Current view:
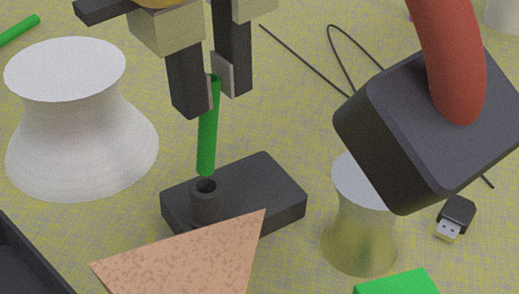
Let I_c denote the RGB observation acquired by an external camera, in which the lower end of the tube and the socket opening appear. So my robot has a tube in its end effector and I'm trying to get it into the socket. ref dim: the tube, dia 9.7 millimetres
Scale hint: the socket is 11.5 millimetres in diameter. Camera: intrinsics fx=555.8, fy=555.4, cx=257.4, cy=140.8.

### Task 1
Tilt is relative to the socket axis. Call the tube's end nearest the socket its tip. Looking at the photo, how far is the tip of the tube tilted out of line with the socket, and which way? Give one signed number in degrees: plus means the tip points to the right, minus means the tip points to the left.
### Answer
-4°
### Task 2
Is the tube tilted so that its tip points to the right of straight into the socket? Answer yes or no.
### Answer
no
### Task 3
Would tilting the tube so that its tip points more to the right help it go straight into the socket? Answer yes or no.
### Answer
yes
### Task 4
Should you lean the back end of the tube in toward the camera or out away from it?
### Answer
toward
